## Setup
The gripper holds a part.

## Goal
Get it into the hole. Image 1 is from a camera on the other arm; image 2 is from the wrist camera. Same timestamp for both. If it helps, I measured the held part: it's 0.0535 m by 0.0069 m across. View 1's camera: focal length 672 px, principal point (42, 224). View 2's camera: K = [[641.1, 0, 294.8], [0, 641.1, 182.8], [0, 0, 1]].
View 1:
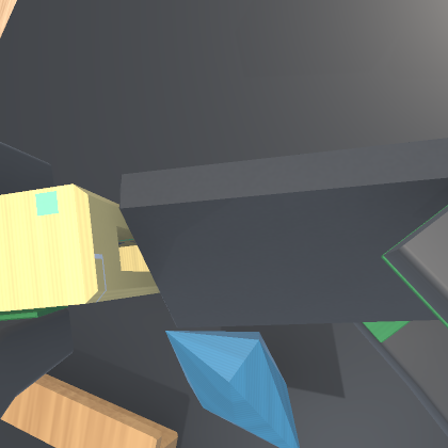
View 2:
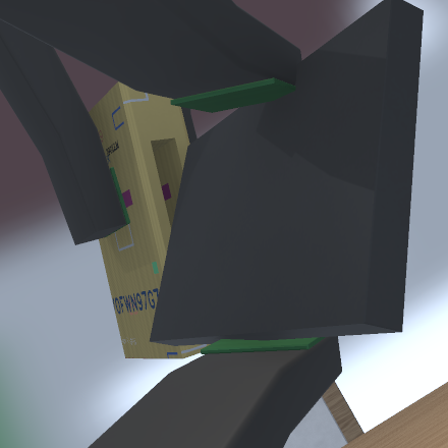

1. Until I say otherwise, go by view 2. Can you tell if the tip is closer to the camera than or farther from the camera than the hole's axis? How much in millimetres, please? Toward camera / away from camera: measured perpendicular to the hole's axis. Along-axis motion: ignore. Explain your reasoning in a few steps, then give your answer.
View 2: tip at (181, 241), hole at (185, 235)
View 1: tip at (152, 262), hole at (149, 253)
Let g be the gap along the axis, d the offset away from view 2's camera, and s the offset downward in view 2
s ≈ 1.2 mm
In view 2 it looks -1.6 mm out along the axis: 0.44 g + 0.9 d - 0.01 s = -1.6
In view 1 it looks 0.5 mm out along the axis: 0.98 g - 0.01 d + 0.17 s = 0.5
Solving: g = 0.3 mm, d = -1.9 mm
Answer: 1.9 mm closer
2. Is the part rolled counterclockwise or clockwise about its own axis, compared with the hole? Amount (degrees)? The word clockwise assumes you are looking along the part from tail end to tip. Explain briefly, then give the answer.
Across its tip, its midline runs from (161, 343) to (198, 149)
Matched to the hole, that would run from (205, 340) to (157, 146)
So it's rolled about 26° clockwise
Answer: 26° clockwise
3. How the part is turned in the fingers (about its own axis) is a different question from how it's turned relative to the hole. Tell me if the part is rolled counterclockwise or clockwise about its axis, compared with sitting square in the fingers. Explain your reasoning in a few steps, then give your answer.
Across its tip, its midline runs from (161, 343) to (198, 149)
Square in the fingers, that would run from (198, 342) to (164, 145)
So it's rolled about 21° clockwise
Answer: Clockwise
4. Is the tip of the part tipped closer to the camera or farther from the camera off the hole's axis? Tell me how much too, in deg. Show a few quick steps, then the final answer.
If it were straight, the part would be seen about 25° from end-on
It's seen about 23° from end-on
Its tail end leans 25 - 23 = 2° closer to the camera, so its tip points farther from the camera
Answer: 2° farther
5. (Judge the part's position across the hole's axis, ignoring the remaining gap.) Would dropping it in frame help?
No
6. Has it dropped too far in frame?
Yes
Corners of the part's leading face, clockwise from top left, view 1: (120, 174), (177, 300), (176, 327), (118, 208)
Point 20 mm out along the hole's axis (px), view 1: (253, 241)
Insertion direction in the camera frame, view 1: [-0.94, 0.13, 0.32]
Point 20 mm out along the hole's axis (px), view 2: (220, 223)
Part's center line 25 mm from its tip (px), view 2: (220, 225)
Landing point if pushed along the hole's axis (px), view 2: (180, 241)
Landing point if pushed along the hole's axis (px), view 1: (151, 262)
